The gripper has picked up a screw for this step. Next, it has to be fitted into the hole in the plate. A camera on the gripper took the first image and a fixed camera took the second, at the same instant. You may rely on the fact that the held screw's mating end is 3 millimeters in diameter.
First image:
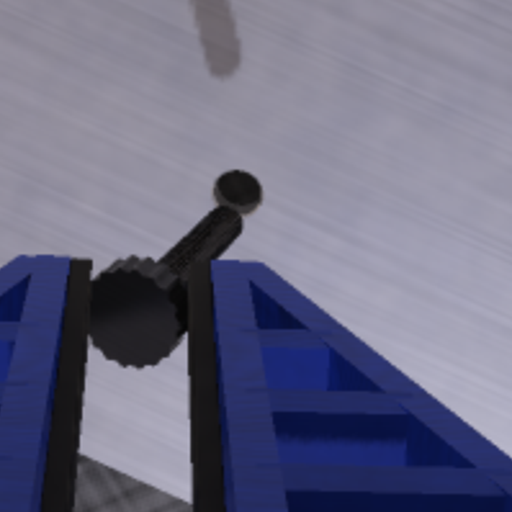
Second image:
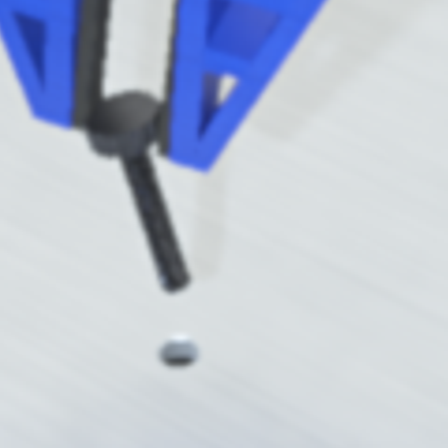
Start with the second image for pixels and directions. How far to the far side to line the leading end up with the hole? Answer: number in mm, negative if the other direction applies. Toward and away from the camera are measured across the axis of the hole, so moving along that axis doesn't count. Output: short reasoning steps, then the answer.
The second image: leading end at [176, 284], hole at [179, 351]
The first image: leading end at [226, 222], hole at [237, 193]
Let g be the gap along the axis, d the offset away from the second image's camera, and s the offset to the right in the second image
s ≈ 0.3 mm
In the second image it looks 6.0 mm out along the axis: 0.73 g + 0.68 d = 6.0
In the first image it looks 2.4 mm out along the axis: 0.38 g - 0.72 d - 0.58 s = 2.4
Solving: g = 7.7 mm, d = 0.5 mm
Answer: -0.5
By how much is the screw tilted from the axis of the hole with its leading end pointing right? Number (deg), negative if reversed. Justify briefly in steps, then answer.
Leading end at [176, 284]
10 mm back along its center line: [148, 197]
If it were straight, that would be at [169, 201]
The difference has a component of 20.6 px left
At about 11.25 px/mm, that's 20.6 / 11.25 = 1.8 mm
Its rear end leans asin(1.8 / 10) = 10° that way, so its leading end points right
Answer: 10
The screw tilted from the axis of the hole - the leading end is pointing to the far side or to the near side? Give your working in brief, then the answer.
If it were straight, the screw would be seen about 48° from end-on
It's seen about 55° from end-on
Its rear end leans 55 - 48 = 7° to the far side, so its leading end points to the near side
Answer: near side
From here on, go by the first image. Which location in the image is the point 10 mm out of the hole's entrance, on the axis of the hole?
[220, 241]
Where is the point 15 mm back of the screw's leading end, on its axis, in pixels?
[153, 294]
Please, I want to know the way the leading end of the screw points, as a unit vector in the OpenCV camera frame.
[0.36, -0.23, 0.90]
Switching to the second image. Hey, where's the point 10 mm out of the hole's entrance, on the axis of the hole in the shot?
[171, 270]
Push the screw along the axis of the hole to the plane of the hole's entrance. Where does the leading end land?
[182, 347]
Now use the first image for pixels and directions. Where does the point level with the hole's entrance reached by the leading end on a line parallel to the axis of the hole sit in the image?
[238, 186]
